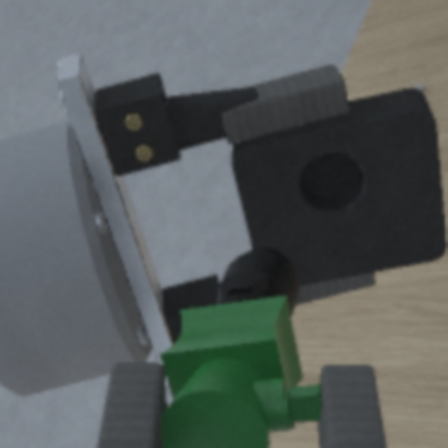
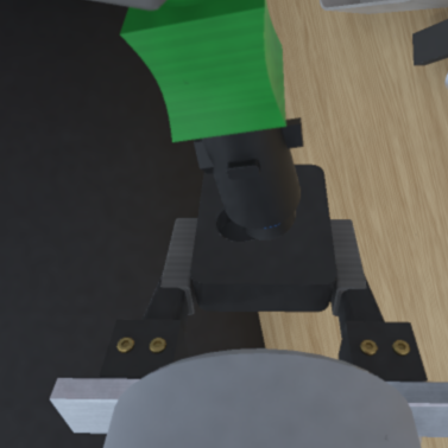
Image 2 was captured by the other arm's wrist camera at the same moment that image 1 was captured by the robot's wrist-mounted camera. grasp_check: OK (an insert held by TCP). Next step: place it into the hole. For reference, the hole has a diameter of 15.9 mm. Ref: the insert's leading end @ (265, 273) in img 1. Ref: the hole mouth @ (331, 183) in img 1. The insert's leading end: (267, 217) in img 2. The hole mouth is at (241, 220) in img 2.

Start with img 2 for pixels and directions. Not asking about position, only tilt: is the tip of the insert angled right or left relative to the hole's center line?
Right

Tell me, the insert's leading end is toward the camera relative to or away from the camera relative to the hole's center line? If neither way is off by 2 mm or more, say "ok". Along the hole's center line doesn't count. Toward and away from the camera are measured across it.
Toward

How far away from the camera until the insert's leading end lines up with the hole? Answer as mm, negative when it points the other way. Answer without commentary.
19

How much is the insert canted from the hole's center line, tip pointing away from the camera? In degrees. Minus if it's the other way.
5

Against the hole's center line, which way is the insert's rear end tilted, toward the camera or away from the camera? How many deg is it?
Toward, 5°

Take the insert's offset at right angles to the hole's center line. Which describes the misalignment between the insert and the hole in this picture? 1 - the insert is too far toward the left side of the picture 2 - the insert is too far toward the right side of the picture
2
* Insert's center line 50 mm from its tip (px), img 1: (233, 374)
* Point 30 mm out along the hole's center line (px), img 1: (341, 242)
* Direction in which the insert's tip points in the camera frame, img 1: [0.14, -0.48, 0.86]
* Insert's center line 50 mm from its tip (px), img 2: (211, 24)
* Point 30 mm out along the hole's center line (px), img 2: (237, 146)
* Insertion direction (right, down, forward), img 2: [0.00, 0.63, 0.77]
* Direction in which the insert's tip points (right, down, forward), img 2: [0.19, 0.55, 0.81]
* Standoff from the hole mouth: 23 mm
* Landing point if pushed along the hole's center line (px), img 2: (266, 270)
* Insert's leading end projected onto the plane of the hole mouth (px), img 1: (264, 226)
